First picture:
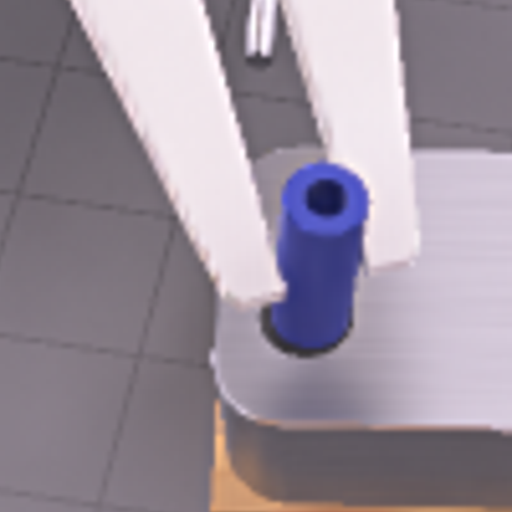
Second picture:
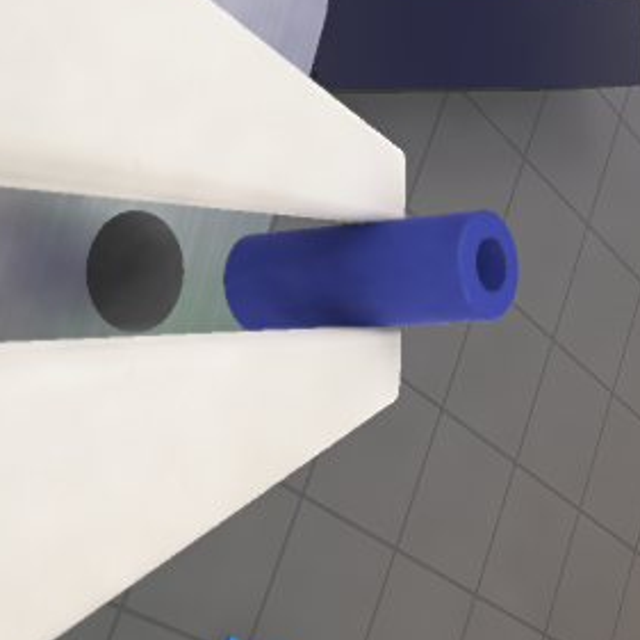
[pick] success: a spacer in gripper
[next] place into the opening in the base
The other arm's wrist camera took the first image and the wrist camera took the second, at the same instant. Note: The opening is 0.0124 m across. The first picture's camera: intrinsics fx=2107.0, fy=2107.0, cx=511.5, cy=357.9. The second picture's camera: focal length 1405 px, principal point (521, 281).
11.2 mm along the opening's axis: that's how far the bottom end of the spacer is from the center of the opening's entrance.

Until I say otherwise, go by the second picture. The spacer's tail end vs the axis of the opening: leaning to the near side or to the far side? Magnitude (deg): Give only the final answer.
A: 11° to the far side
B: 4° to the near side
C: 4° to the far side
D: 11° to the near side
C
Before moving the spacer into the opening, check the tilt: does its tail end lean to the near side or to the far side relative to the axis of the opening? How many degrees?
4° to the far side
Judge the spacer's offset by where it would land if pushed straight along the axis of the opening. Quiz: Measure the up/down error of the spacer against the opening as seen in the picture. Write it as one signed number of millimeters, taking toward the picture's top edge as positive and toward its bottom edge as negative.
-0.8 mm
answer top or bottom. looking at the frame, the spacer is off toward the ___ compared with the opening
bottom
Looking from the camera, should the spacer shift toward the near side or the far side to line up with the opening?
Near side
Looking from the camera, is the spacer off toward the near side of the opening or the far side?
Far side
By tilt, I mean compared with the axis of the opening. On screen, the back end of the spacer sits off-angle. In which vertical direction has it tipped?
Up
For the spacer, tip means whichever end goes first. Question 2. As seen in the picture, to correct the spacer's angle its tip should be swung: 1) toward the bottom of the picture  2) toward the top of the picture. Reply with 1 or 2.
2
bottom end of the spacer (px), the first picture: (310, 312)
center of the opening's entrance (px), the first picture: (306, 316)
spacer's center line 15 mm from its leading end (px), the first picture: (318, 253)
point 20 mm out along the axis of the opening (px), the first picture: (300, 234)
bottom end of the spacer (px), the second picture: (258, 283)
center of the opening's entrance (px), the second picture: (136, 271)
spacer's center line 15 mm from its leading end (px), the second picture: (378, 273)
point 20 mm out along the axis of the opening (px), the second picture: (278, 275)
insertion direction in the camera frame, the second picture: [-0.82, -0.02, 0.57]
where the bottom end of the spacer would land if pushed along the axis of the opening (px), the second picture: (182, 280)
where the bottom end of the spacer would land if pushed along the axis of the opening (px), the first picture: (313, 356)
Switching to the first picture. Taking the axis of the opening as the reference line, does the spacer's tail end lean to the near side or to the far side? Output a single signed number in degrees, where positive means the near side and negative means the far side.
3
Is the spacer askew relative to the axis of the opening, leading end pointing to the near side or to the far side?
far side
